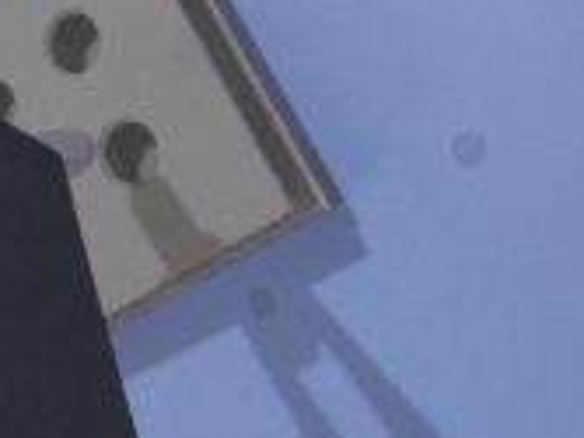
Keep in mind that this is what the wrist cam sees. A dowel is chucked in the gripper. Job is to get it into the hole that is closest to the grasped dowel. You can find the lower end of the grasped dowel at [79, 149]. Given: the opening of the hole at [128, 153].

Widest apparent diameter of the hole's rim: 64 px
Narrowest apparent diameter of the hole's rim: 53 px
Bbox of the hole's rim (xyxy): [102, 122, 155, 185]
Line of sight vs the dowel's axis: 31°
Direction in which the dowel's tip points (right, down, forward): [0.50, -0.08, 0.86]
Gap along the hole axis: 12 mm
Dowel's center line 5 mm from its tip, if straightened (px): [61, 151]
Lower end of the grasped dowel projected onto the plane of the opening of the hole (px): [119, 143]
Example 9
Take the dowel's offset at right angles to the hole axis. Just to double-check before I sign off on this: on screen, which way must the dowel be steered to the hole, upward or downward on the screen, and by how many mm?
Downward, 2 mm
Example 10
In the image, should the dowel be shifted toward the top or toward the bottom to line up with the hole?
Toward the bottom
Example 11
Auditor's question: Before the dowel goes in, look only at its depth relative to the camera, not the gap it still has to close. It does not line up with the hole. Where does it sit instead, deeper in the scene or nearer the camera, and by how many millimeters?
Deeper in the scene, 2 mm
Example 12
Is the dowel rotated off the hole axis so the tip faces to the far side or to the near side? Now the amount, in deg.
Hard to tell from this view: somewhere between 15° to the near side and 15° to the far side. I'd look again from closer, or from another side.
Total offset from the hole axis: 2 mm
